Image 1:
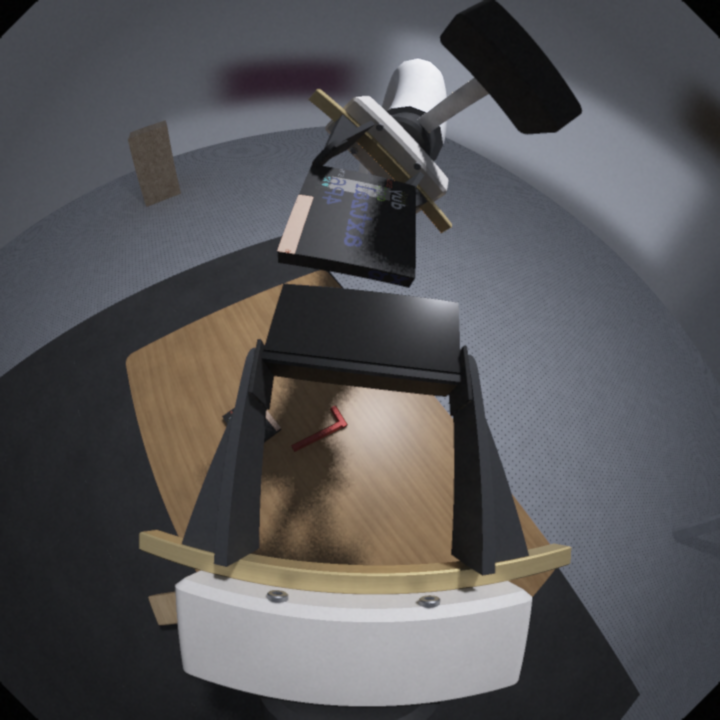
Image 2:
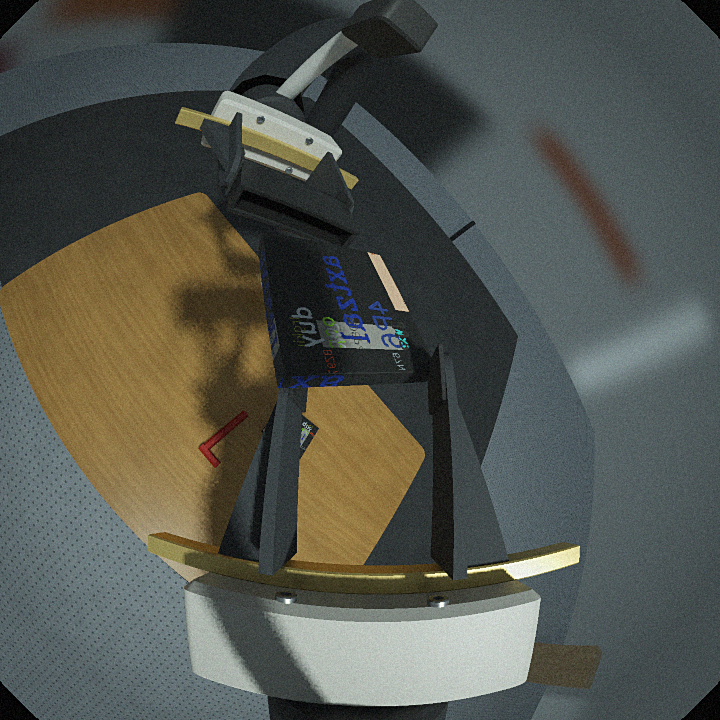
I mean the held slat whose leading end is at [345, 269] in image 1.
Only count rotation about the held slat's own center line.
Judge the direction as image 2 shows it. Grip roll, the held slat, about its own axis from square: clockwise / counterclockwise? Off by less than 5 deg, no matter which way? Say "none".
Clockwise
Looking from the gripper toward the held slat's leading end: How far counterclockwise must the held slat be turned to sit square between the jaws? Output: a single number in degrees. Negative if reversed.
29
